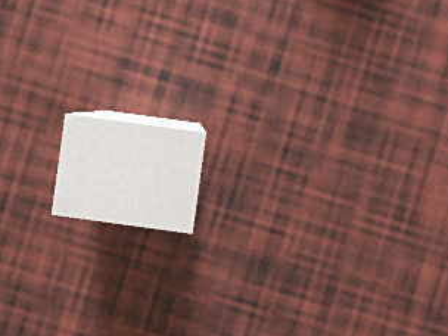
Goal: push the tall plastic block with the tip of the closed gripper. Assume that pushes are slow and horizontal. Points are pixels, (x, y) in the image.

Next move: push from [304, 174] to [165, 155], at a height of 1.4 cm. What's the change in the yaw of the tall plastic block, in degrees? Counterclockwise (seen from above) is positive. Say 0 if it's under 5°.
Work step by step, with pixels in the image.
In the image, it goes mostly left.
The center of mass is at [140, 159]. Projected to the push's height, it's at [146, 152].
The push's line passes through the center of mass.
Pushing left, through the center of mass, slides it with almost no turn.
Answer: 0
